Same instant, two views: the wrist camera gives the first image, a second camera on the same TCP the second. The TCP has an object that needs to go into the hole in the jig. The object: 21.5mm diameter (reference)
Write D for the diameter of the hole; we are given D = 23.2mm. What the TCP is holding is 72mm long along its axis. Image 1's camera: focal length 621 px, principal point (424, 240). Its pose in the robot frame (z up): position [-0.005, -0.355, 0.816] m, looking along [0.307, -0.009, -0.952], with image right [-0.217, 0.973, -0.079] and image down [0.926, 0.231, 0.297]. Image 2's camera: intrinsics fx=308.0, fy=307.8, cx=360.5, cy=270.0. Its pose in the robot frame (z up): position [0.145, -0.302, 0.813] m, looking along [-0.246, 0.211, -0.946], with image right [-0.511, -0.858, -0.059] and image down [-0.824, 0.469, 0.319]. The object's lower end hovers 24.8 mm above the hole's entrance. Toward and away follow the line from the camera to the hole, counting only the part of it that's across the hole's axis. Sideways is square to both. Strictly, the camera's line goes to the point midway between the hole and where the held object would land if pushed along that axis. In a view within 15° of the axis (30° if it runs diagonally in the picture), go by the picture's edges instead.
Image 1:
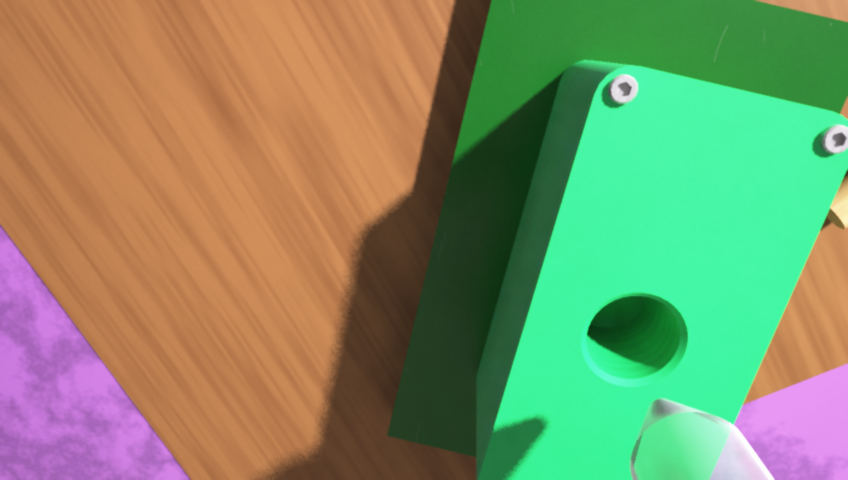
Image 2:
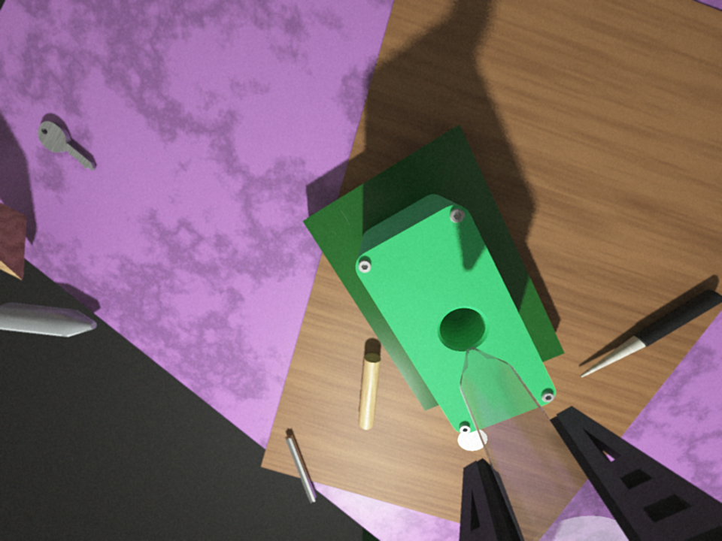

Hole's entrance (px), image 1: (634, 340)
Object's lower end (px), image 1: (661, 409)
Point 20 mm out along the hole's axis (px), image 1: (656, 381)
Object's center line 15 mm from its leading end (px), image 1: (682, 450)
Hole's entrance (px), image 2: (463, 329)
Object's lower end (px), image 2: (471, 352)
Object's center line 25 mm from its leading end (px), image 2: (494, 393)
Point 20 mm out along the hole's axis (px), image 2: (474, 351)
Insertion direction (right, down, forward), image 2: [0.06, -0.32, 0.95]
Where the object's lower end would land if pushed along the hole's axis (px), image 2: (458, 324)
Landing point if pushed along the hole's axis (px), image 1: (633, 354)
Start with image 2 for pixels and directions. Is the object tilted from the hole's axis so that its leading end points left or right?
Left
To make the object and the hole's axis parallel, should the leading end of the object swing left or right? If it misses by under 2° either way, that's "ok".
ok
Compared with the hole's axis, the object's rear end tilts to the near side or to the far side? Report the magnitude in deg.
Far side, 2.1°
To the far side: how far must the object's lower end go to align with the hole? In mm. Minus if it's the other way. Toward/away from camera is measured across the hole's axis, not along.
3.7
